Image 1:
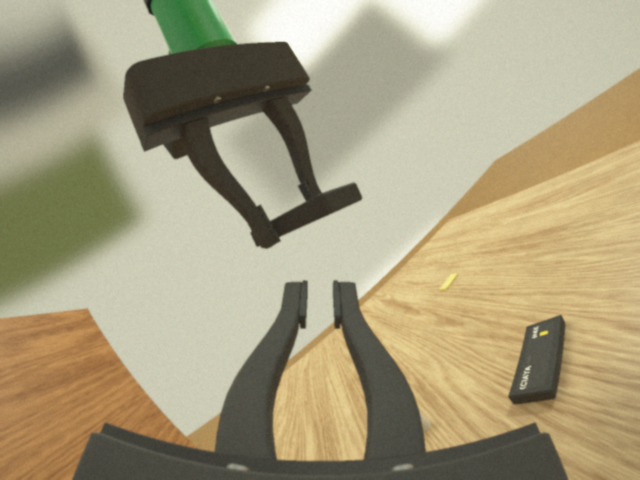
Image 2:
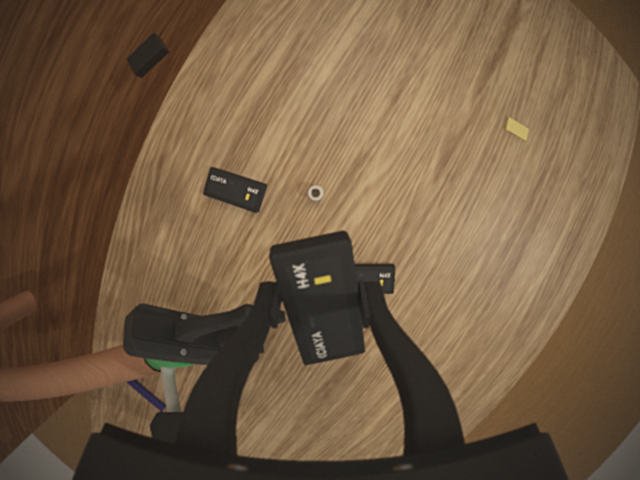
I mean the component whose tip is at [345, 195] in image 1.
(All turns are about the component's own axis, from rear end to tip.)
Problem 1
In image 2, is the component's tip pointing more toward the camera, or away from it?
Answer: Away
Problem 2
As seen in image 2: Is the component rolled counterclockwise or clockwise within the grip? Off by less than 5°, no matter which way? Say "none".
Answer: Counterclockwise
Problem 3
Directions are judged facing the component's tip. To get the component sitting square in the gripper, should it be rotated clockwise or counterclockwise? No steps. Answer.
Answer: Counterclockwise
